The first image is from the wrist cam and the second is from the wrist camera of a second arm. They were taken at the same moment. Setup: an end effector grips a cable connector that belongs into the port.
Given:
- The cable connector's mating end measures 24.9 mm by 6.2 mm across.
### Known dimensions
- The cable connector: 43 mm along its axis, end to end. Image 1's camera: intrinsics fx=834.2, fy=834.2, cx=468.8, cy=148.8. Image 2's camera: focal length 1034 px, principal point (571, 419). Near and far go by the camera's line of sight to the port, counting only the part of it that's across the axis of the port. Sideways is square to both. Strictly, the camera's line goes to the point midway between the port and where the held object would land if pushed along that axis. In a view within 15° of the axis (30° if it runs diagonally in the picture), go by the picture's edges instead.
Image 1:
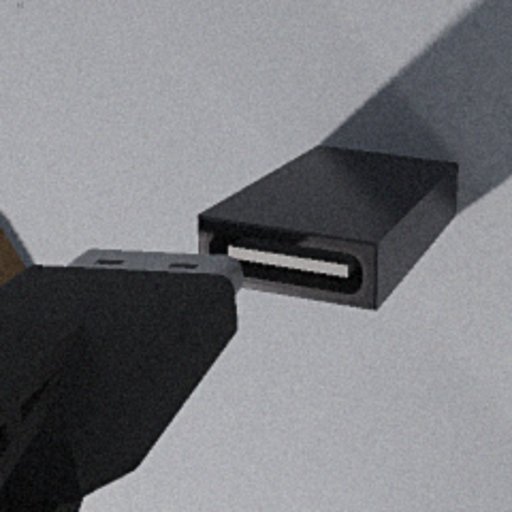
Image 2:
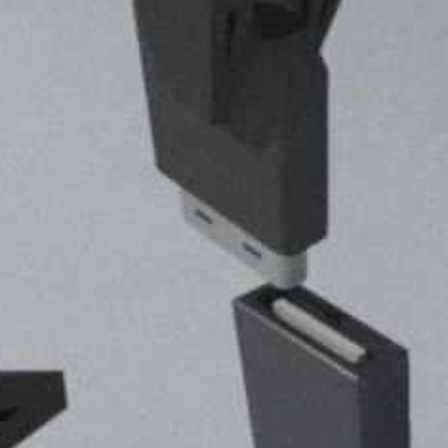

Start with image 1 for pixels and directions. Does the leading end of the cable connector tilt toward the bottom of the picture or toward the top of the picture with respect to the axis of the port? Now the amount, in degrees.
7.4° up

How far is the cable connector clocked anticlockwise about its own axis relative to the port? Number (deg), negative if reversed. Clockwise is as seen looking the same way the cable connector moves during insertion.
2.6

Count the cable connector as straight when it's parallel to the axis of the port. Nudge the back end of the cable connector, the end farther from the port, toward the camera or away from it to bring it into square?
Away from it

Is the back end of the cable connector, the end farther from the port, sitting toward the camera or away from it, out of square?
Toward the camera

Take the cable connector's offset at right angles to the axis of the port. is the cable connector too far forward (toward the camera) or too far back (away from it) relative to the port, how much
too far back, 13 mm

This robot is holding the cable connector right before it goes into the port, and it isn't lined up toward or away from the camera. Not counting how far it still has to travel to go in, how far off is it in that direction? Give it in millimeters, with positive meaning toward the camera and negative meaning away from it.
-13 mm

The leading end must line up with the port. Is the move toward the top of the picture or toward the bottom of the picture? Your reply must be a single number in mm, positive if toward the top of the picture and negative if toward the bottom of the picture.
-10
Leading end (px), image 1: (162, 270)
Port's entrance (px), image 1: (284, 263)
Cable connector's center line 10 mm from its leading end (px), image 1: (128, 302)
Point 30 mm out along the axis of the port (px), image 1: (166, 359)
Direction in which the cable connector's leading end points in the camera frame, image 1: [0.11, -0.31, 0.95]
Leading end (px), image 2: (244, 246)
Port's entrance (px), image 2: (318, 322)
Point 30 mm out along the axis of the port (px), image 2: (303, 152)
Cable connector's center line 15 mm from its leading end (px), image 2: (239, 170)
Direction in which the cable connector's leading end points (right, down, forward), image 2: [-0.18, 0.65, 0.74]
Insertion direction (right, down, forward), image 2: [-0.09, 0.74, 0.66]
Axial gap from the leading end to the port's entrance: 7 mm
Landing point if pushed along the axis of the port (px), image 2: (249, 283)
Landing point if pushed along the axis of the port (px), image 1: (190, 252)

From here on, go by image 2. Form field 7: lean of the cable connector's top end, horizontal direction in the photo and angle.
Right, 3.1°

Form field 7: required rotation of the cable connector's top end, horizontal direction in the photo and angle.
Left, 3.1°
